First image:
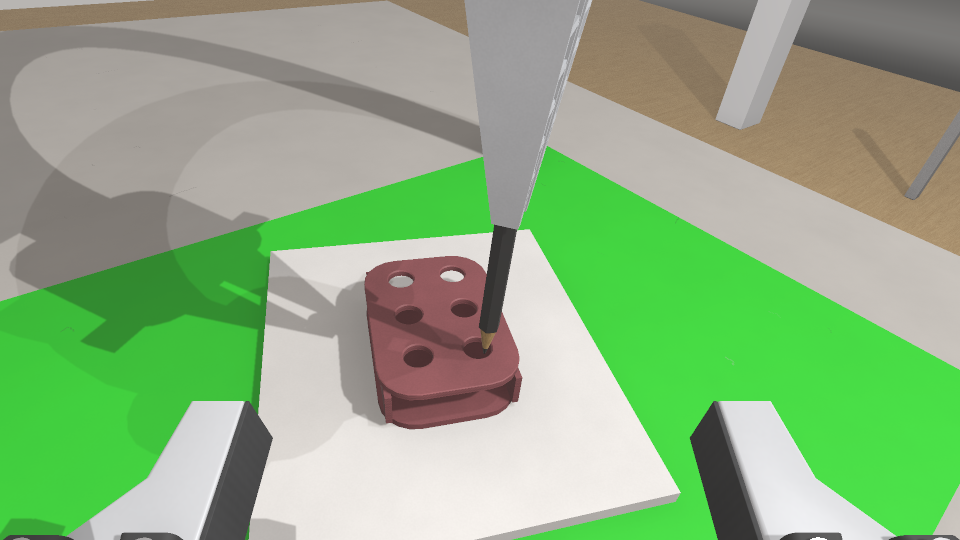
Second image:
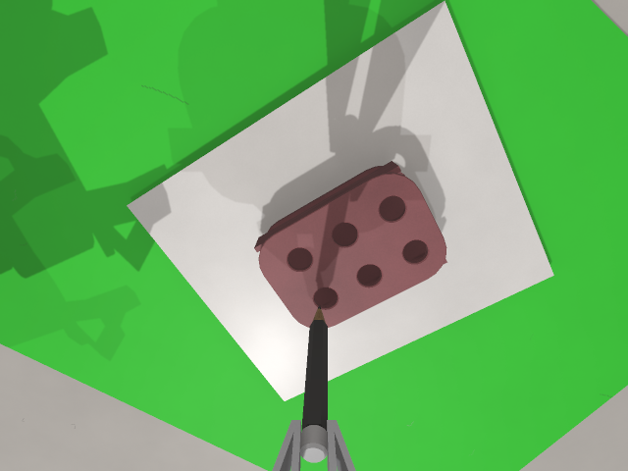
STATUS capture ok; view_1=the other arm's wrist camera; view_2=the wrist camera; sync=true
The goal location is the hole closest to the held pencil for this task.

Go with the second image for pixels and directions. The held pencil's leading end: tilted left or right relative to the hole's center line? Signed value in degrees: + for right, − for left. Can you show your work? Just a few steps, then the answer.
Leading end at (319,306)
50 mm back along its center line: (316,372)
If it were straight, that would be at (321,368)
The difference has a component of 4.5 px left
At about 2.31 px/mm, that's 4.5 / 2.31 = 1.9 mm
Its tail end leans asin(1.9 / 50) = 2° that way, so its leading end points right
Final answer: 2
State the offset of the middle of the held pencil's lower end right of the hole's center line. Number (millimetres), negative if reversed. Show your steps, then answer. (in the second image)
Leading end at (319,306), hole at (325,298)
Gap along the axis ≈ 1.1 mm
Pushed straight in, it lands at (319,305)
Its miss has a component of 6.6 px left
Scale that way ≈ 1.77 px/mm
Offset = 6.6 / 1.77 = 3.7 mm
Final answer: -3.7
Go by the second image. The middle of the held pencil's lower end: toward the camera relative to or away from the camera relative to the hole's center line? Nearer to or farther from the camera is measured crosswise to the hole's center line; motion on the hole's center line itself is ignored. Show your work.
The second image: leading end at (319,306), hole at (325,298)
The first image: leading end at (484,353), hole at (477,347)
Let g be the gap along the axis, d the offset away from the second image's camera, and s the offset to the right in the second image
s ≈ -3.7 mm
In the second image it looks 4.0 mm out along the axis: 0.51 g + 0.86 d + 0.02 s = 4.0
In the first image it looks -2.4 mm out along the axis: 0.69 g - 0.12 d + 0.71 s = -2.4
Solving: g = 1.0 mm, d = 4.1 mm
Final answer: Away
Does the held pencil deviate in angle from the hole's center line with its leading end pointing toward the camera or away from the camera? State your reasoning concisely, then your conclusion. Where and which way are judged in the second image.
Leading end at (319,306)
50 mm back along its center line: (316,372)
If it were straight, that would be at (321,368)
The difference has a component of 4.0 px away from the camera
At about 1.86 px/mm, that's 4.0 / 1.86 = 2.2 mm
Its tail end leans asin(2.2 / 50) = 3° that way, so its leading end points toward the camera
Final answer: Toward
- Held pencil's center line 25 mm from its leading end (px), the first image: (490,315)
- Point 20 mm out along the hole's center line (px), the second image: (327,318)
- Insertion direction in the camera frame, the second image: [0.00, -0.35, 0.94]
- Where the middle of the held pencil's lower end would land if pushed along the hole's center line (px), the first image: (484,354)
